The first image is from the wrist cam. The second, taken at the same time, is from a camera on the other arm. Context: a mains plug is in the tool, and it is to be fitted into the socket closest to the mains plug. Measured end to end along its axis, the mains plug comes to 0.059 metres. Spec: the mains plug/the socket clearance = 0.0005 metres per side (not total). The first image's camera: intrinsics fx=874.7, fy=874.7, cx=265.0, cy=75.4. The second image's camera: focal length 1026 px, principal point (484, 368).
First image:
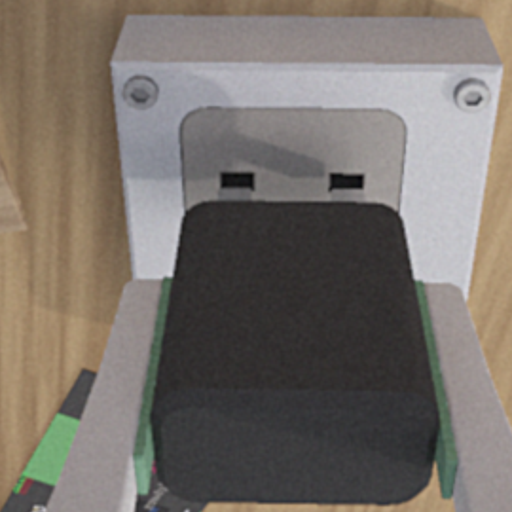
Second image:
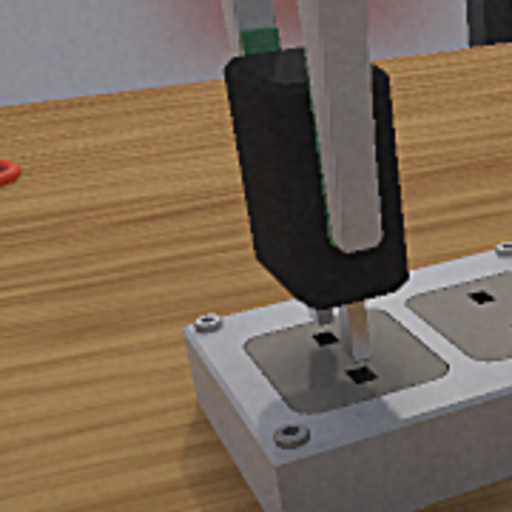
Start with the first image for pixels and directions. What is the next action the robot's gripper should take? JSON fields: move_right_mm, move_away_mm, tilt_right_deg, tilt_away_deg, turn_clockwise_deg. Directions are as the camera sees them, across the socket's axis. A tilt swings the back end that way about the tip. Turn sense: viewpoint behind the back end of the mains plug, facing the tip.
{"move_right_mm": 0.2, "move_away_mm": 0.3, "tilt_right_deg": 0, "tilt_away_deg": 0, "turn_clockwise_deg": 0}
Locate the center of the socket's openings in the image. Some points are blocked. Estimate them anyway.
(291, 182)
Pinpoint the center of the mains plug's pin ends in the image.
(291, 195)
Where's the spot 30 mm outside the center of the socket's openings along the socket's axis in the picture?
(293, 288)
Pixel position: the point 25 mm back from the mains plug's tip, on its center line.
(292, 285)
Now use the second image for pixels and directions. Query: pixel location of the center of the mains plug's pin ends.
(339, 337)
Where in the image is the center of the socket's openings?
(342, 356)
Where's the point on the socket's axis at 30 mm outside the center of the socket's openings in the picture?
(325, 227)
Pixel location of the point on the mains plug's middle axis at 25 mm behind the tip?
(324, 229)
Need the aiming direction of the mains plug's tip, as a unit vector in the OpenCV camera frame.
[0.06, 0.89, 0.45]
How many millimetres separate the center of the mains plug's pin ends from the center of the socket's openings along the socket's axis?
4.7 mm
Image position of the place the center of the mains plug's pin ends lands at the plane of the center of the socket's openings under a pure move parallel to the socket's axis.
(341, 356)
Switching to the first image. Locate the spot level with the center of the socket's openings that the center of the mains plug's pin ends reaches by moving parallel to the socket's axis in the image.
(290, 181)
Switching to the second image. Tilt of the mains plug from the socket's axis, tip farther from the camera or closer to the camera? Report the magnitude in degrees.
0°
